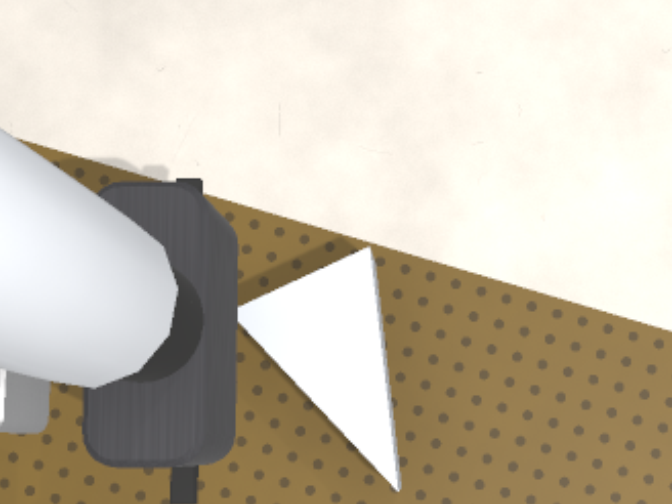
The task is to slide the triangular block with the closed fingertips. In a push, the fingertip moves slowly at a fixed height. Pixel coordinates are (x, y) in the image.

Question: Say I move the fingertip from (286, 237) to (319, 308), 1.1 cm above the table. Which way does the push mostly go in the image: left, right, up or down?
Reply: down

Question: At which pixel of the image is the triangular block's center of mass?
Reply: (336, 353)

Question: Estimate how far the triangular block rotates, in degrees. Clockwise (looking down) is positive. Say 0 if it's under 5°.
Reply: 0
